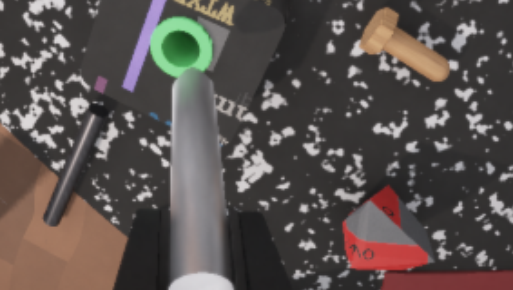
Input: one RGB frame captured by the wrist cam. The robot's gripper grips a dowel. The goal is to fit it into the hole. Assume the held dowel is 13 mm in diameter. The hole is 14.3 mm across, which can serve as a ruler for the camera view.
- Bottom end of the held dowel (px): [192, 76]
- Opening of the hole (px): [180, 49]
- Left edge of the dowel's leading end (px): [181, 77]
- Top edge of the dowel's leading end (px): [192, 67]
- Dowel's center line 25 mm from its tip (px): [194, 121]
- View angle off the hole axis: 27°
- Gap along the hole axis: 16.9 mm
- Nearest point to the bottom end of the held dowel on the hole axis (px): [166, 67]
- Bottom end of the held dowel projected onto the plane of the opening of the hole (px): [205, 57]

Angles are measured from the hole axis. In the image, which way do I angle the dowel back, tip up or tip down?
Tip down

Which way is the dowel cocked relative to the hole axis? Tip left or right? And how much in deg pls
16° left

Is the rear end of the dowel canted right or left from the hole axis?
Right

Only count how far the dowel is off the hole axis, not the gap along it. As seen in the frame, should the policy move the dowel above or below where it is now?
Above

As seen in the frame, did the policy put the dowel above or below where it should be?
Below
